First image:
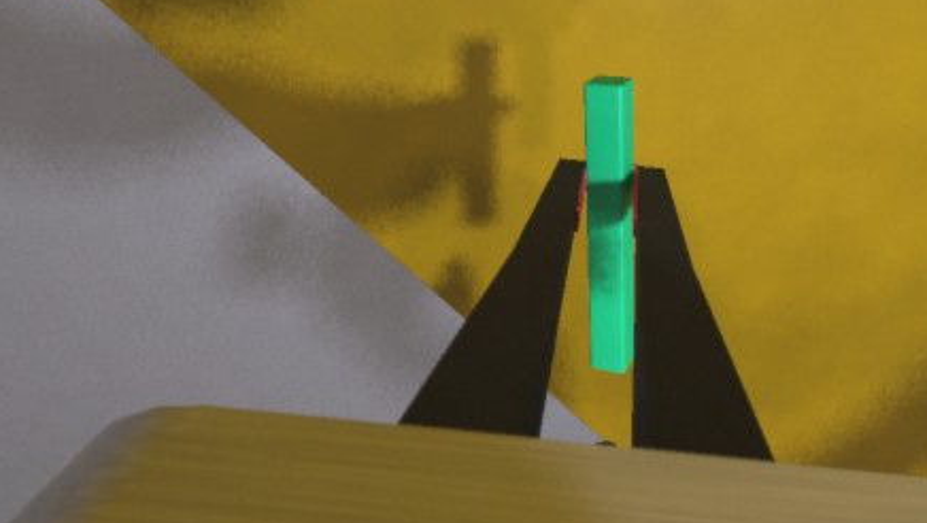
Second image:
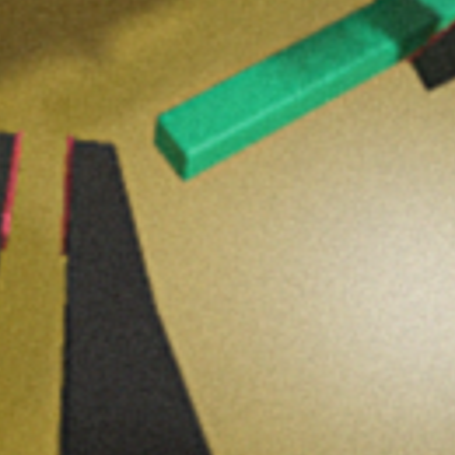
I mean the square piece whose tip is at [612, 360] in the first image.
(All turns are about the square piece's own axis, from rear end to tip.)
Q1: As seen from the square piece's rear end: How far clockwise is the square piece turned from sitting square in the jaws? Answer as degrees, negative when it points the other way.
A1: 17

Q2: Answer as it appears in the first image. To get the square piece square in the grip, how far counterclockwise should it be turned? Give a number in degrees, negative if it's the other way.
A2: 17
